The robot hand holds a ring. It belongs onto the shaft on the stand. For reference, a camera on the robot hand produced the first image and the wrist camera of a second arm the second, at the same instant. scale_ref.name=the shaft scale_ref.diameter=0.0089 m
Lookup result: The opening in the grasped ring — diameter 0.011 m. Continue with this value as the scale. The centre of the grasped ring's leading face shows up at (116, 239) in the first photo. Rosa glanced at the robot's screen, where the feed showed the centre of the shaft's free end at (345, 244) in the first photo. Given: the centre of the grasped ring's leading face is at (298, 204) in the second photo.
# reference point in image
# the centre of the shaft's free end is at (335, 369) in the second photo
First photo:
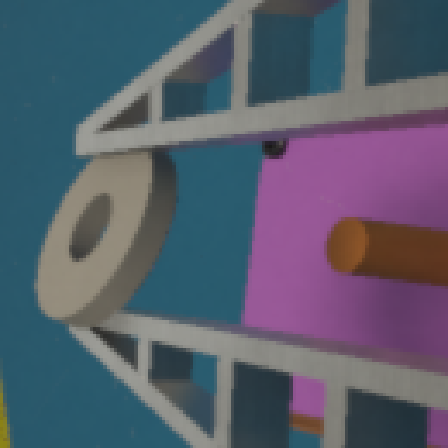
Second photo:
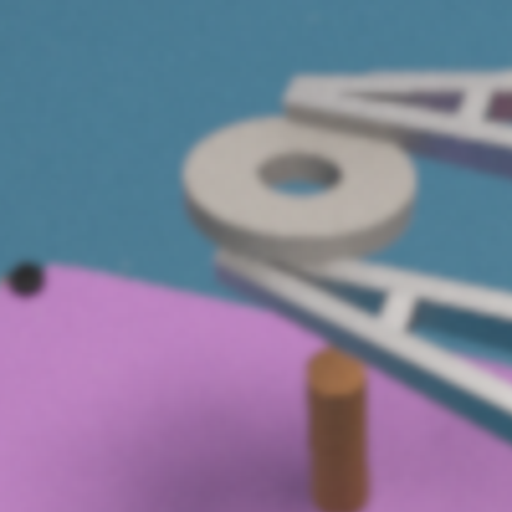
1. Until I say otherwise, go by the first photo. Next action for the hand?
Tilt the ring's back end 16° toward the bottom of the picture and 2° nearer to the camera, pivoting on its leading end. Move the ring 3.9 mm toward the top of the picture and 2.5 mm nearer to the camera. Then push it straight on.
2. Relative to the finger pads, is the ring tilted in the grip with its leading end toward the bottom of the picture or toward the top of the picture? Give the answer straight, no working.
down
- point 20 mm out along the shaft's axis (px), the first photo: (232, 229)
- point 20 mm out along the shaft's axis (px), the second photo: (331, 276)
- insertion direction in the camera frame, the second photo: [0.08, 0.71, 0.70]
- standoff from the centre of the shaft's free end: 37.3 mm
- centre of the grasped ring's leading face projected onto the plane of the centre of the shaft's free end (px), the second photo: (308, 385)
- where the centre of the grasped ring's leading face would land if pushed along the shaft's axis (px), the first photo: (330, 267)
